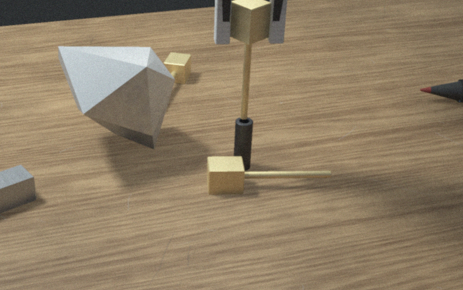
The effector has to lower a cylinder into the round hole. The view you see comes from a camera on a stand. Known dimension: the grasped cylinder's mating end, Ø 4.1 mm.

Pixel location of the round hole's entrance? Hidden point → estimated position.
(244,120)
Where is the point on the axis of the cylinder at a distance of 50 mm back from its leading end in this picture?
(248,38)
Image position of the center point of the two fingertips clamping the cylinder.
(248,41)
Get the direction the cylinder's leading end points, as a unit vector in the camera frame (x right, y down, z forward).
[-0.01, 0.84, 0.54]
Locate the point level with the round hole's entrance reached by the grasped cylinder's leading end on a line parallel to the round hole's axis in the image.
(243,119)
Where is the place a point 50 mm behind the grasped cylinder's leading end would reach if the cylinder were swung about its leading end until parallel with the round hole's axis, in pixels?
(248,37)
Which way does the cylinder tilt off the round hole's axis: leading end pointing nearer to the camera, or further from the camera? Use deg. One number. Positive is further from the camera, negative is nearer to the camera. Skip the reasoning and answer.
1
